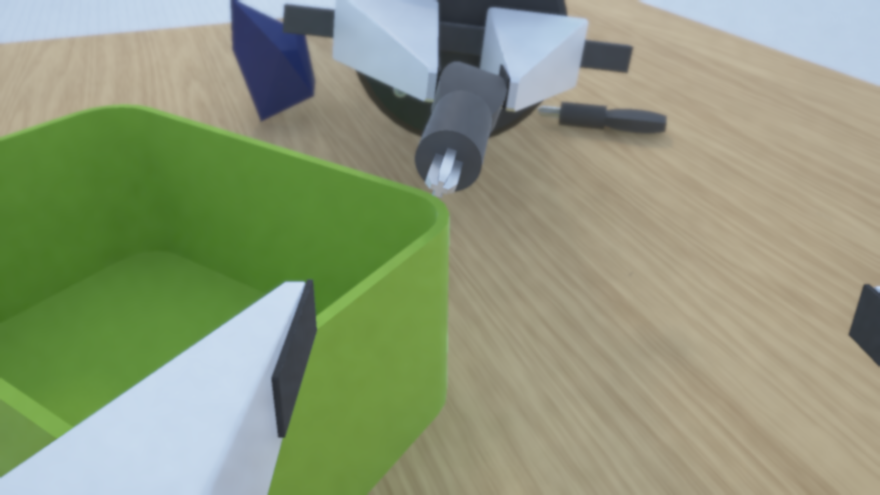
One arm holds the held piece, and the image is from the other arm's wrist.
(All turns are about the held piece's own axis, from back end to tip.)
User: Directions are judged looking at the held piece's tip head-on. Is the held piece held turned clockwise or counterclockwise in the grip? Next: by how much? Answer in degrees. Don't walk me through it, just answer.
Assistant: clockwise, 10°
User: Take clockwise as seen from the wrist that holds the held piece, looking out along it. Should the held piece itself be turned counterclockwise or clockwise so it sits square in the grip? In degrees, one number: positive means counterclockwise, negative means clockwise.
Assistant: -10
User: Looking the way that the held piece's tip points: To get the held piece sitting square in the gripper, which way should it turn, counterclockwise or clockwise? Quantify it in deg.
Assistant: clockwise, 10°
